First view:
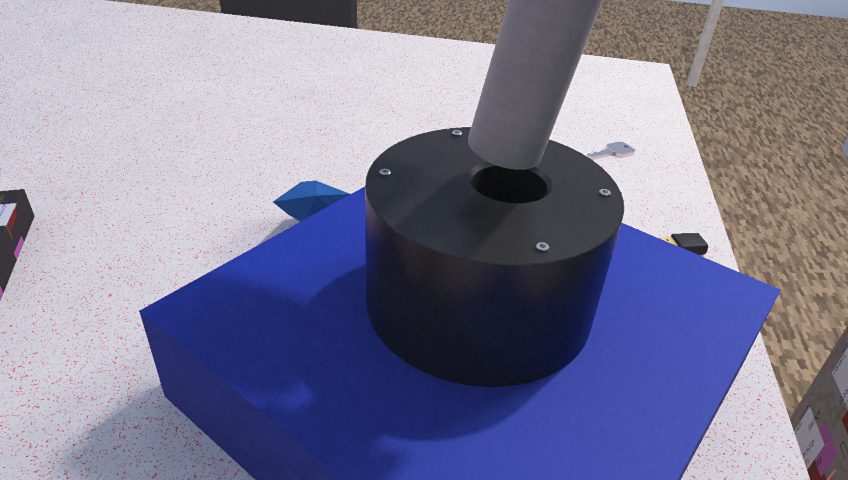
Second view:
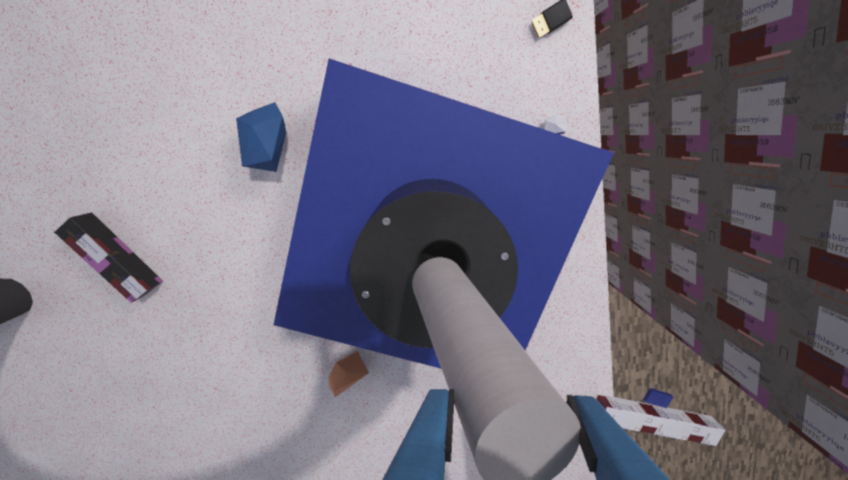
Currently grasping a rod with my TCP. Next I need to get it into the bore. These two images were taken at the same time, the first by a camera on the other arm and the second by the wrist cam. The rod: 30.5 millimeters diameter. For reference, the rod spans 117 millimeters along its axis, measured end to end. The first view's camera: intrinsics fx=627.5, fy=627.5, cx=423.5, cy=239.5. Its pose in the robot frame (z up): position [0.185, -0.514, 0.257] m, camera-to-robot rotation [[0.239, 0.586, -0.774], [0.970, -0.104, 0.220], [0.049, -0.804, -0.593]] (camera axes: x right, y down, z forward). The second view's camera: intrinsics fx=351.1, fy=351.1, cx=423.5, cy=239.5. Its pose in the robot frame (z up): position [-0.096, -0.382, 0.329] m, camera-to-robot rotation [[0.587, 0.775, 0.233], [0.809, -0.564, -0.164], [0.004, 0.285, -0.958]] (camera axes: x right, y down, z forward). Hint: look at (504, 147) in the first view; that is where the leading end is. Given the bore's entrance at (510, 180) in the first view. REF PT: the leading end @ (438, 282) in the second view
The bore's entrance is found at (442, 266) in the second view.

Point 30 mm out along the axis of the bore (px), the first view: (520, 114)
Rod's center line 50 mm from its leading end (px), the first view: (545, 27)
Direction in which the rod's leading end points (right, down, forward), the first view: [-0.21, 0.76, 0.62]
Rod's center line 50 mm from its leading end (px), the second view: (461, 324)
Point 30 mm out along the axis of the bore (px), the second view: (445, 285)
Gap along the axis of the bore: 16.4 mm
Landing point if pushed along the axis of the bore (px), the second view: (436, 271)
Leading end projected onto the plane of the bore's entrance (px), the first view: (499, 182)

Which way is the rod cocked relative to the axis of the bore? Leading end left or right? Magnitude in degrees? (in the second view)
Left, 10°

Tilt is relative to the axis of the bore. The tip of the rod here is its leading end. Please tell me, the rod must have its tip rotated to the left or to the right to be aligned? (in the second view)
To the right.

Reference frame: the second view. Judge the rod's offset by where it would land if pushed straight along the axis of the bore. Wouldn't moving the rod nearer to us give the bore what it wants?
Yes

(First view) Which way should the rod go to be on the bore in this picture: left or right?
right

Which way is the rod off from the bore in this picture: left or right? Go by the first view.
left

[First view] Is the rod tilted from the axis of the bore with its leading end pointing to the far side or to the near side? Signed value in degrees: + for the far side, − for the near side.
1

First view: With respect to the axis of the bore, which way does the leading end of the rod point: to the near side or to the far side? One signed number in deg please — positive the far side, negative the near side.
1
